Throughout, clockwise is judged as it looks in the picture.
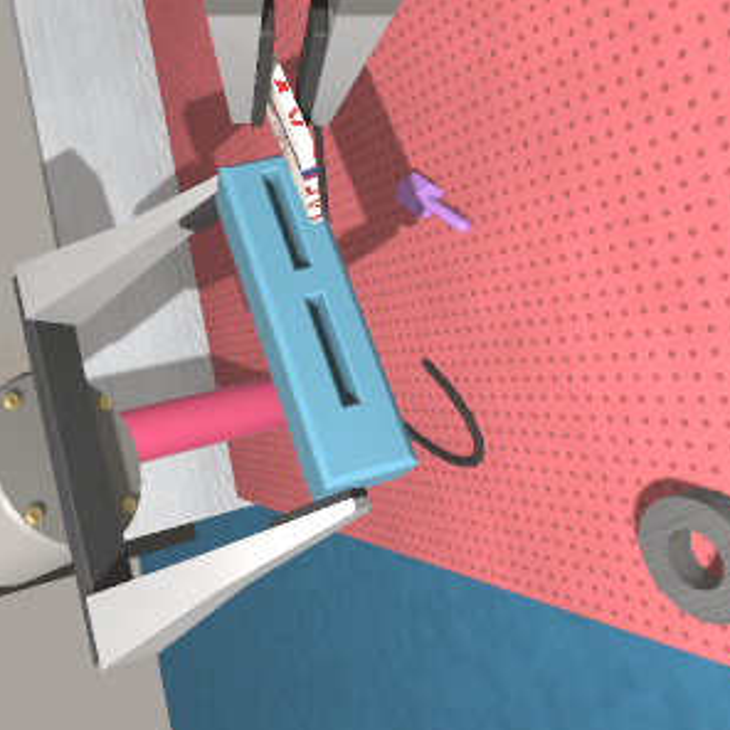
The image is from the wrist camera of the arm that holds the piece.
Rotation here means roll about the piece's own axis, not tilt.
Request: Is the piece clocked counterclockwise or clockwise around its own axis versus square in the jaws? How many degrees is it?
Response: 20° counterclockwise
